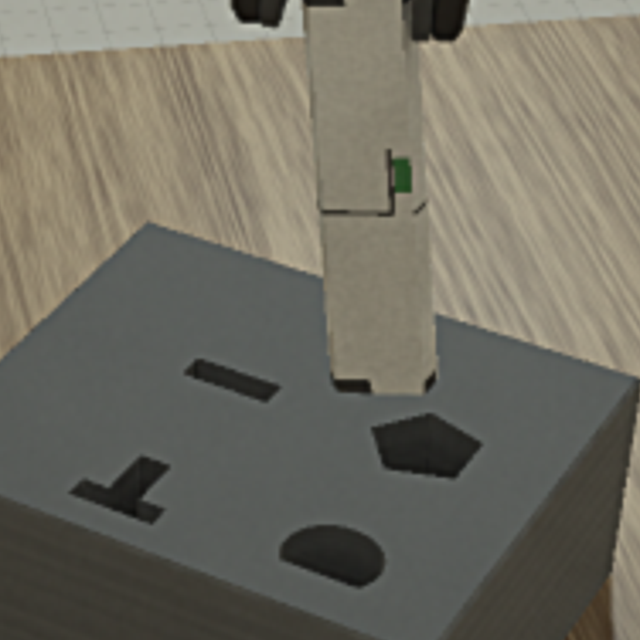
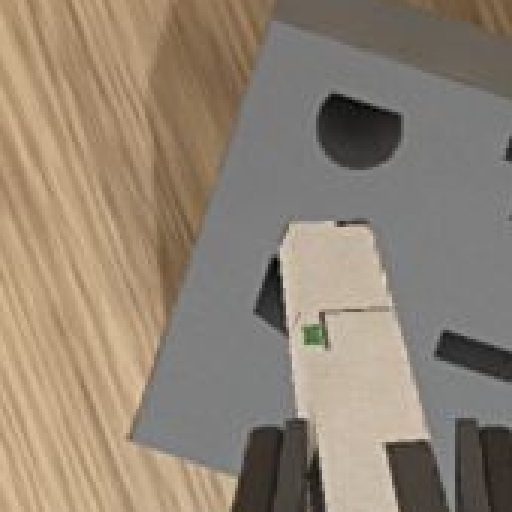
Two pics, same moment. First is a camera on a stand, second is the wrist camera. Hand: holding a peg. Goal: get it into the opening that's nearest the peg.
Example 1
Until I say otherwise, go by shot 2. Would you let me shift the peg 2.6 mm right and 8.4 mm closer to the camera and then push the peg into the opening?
No. Swing the peg's back end 8° left, pivoting on its tip. Twist it 19° clockwise, as seen from its back end. Then make that move, and guide it straight in.
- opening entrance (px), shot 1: [332, 557]
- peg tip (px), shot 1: [384, 380]
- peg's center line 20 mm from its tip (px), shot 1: [374, 231]
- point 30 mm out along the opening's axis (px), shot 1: [351, 345]
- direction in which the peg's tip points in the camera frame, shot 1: [0.16, 0.83, 0.53]
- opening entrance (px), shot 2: [359, 126]
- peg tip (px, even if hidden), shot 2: [327, 246]
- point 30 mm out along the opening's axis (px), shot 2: [352, 214]
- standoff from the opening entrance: 20.2 mm
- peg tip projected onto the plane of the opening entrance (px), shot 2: [334, 184]
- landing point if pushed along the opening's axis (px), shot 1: [370, 519]
